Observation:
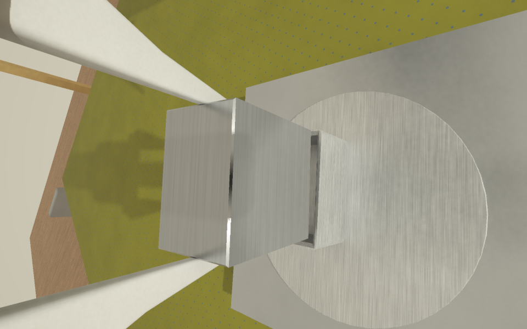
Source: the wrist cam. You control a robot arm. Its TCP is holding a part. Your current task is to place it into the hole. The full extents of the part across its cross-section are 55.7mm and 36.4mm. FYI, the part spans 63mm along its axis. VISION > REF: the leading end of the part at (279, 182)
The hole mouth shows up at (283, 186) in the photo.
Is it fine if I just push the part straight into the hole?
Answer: No. Swing the part's tail end 7.1° away from the camera, pivoting on its leading end. Shift the part 2.2 mm down in the image and 6.1 mm away from the camera. Then push it straight in.
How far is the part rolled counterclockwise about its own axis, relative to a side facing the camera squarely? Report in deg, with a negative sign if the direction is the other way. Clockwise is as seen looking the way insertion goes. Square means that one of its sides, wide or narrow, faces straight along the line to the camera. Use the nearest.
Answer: 0.0
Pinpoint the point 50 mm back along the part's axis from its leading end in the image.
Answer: (217, 180)
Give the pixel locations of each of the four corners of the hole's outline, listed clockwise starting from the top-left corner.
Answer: (260, 139), (316, 134), (311, 244), (255, 232)
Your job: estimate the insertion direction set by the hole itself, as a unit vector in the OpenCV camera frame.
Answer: [0.65, 0.11, 0.75]
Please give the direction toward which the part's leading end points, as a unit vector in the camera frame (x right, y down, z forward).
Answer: [0.55, 0.07, 0.83]
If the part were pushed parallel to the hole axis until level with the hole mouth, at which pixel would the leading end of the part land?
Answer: (292, 183)
